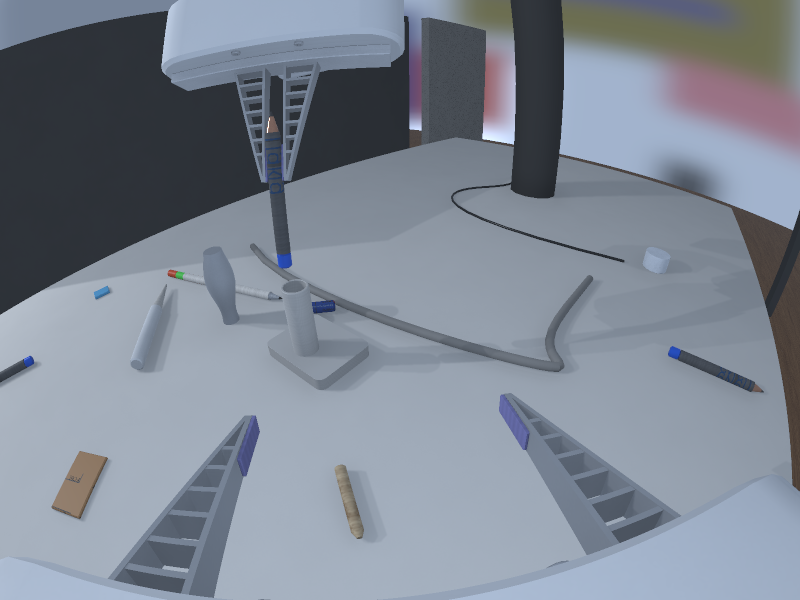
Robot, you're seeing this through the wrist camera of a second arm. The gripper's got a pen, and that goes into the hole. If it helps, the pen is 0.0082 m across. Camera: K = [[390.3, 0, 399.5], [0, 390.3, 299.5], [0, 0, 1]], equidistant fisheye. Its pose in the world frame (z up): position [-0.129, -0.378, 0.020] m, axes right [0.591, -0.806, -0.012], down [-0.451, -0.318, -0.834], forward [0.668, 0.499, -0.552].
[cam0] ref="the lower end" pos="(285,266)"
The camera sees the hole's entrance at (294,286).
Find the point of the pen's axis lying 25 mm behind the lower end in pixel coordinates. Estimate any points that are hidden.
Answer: (280,224)
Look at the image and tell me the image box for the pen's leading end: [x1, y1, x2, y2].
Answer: [280, 264, 290, 268]
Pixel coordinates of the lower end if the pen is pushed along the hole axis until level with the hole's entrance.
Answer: (288,282)
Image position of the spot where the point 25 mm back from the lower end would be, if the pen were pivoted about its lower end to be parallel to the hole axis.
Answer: (278,226)
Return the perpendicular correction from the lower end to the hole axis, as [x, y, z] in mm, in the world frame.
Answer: [-0.7, -6.5, 0.0]
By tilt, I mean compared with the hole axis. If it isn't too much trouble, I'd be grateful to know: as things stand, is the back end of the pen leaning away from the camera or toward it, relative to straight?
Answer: Away
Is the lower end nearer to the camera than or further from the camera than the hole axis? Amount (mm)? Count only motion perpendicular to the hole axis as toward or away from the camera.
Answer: Further, 6 mm
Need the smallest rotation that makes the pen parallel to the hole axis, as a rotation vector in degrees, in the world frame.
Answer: [5, -6, 0]
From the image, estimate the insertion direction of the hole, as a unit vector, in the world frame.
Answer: [0.00, 0.00, -1.00]
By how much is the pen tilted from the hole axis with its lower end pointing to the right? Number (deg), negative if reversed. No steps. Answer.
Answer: -2
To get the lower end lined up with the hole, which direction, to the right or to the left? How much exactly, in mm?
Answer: Right, 3 mm
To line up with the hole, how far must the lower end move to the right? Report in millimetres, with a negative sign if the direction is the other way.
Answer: 3
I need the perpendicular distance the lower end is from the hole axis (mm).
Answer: 7 mm
